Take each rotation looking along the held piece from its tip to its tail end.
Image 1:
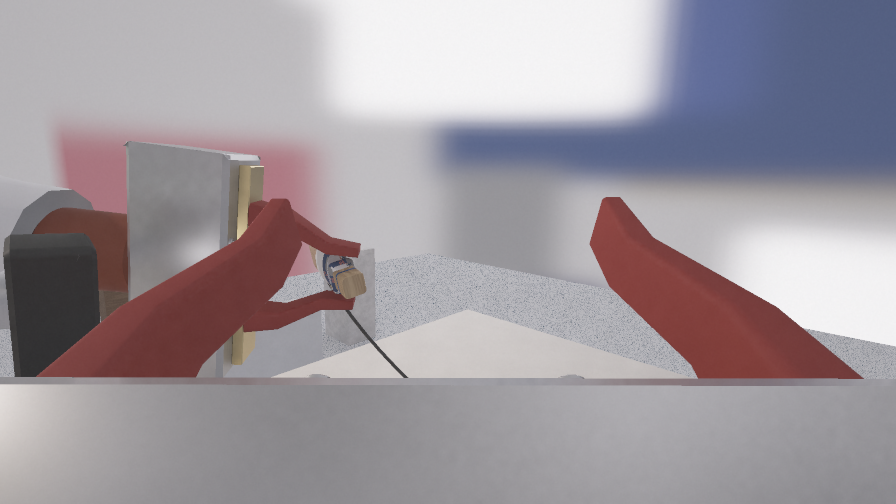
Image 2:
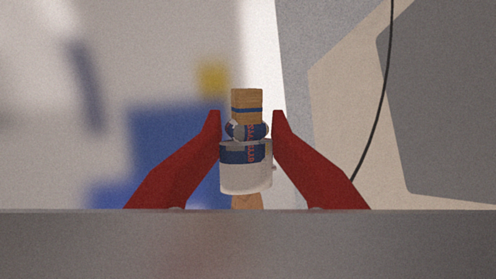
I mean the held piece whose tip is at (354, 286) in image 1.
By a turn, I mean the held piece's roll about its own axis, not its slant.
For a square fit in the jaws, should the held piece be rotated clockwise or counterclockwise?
Clockwise
